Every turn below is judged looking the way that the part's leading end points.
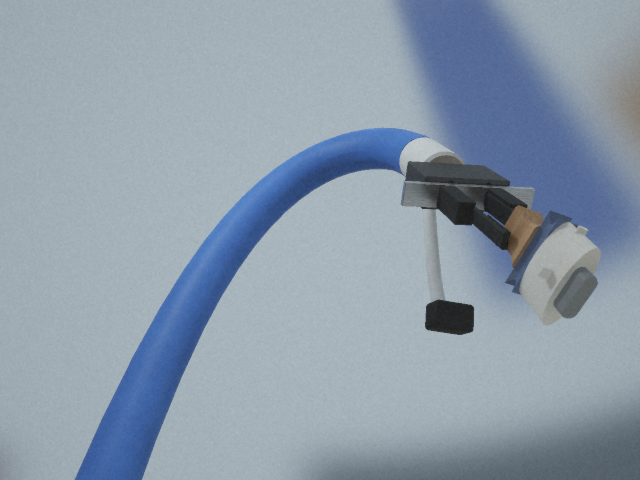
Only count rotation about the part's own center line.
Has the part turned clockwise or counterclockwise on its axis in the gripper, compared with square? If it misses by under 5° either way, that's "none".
counterclockwise
